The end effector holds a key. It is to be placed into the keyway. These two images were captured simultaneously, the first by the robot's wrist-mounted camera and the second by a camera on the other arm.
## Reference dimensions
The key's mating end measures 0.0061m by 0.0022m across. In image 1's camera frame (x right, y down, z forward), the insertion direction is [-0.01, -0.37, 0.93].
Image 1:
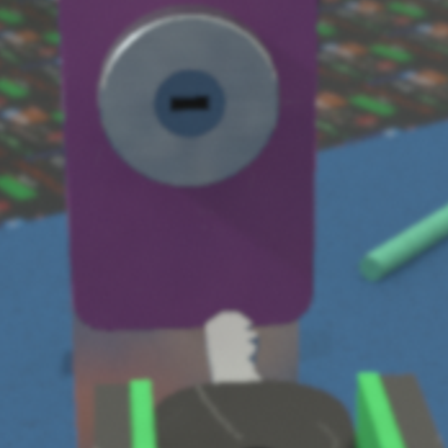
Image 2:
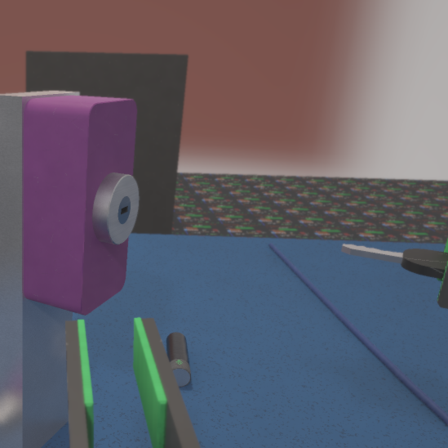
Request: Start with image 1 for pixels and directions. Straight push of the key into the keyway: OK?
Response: Yes. It's lined up and straight, so push it straight in.
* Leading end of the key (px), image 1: [229, 321]
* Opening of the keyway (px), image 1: [189, 103]
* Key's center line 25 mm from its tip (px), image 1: [248, 423]
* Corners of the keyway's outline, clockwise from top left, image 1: [169, 96], [209, 95], [209, 110], [170, 111]
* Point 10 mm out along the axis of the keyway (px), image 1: [193, 122]
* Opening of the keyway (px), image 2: [124, 210]
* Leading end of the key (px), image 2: [342, 247]
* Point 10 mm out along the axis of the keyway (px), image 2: [145, 213]
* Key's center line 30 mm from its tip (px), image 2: [442, 265]
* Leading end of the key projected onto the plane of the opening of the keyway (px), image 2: [124, 210]
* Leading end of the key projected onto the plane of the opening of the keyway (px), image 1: [189, 103]
